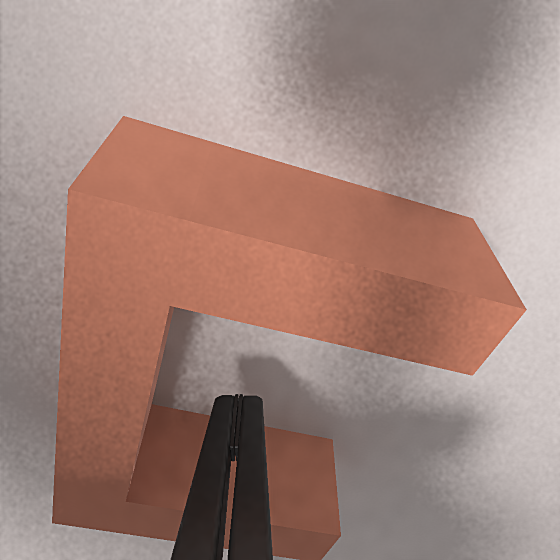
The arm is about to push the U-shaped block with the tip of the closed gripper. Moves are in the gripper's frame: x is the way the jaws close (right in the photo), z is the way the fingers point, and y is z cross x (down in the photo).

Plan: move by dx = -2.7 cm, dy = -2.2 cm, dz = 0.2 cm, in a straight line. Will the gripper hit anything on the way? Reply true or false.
true
